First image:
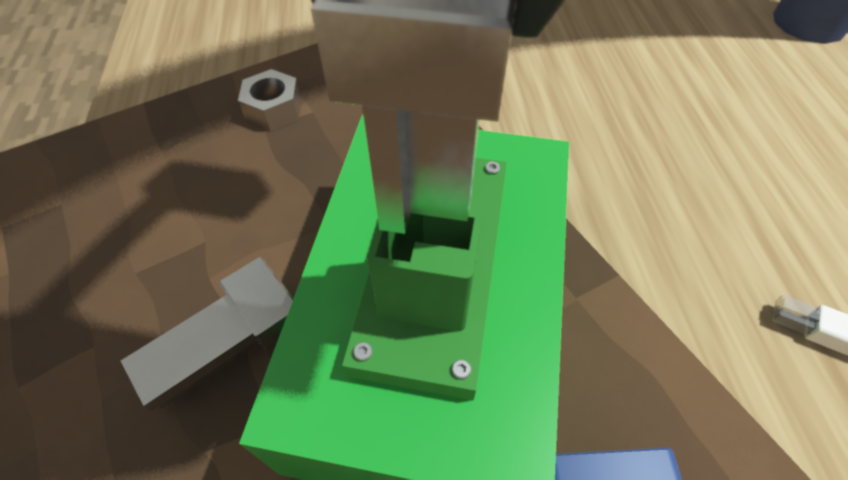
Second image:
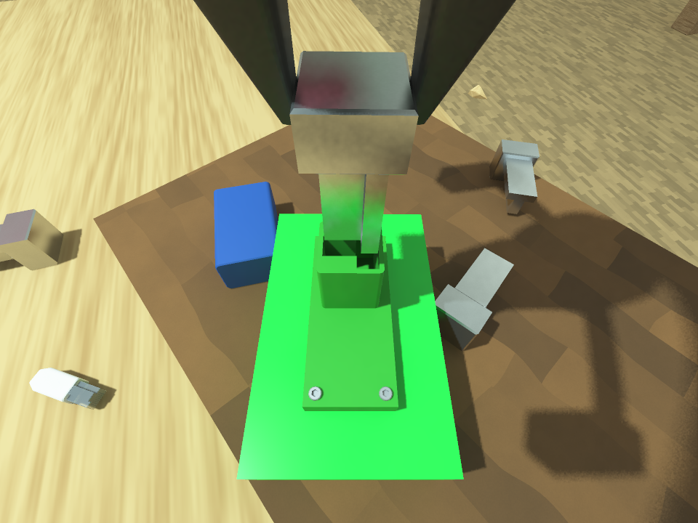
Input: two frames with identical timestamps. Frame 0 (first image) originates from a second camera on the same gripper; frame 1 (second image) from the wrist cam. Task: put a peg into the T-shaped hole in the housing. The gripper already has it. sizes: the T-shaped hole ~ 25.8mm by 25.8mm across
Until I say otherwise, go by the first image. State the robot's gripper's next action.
It's lined up and straight, so push it straight in.
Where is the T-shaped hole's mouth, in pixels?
(428, 226)
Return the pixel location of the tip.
(428, 202)
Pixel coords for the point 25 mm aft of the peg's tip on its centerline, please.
(428, 136)
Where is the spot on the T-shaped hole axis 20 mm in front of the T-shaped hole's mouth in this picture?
(428, 182)
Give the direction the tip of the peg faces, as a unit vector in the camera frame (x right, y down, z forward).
[0.01, 0.56, 0.83]
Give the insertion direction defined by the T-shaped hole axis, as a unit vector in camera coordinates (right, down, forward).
[0.01, 0.56, 0.83]
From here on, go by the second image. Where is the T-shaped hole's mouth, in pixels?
(350, 245)
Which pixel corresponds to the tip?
(350, 232)
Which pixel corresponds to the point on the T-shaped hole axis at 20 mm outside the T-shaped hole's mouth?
(350, 216)
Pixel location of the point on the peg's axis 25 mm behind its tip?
(351, 190)
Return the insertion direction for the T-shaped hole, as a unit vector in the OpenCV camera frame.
[-0.01, 0.56, 0.83]
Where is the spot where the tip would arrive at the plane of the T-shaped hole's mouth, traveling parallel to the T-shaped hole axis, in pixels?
(350, 246)
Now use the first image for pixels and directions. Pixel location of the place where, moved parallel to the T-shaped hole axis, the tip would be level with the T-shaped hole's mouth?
(428, 225)
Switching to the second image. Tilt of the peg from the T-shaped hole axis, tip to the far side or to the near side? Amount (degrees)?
0°
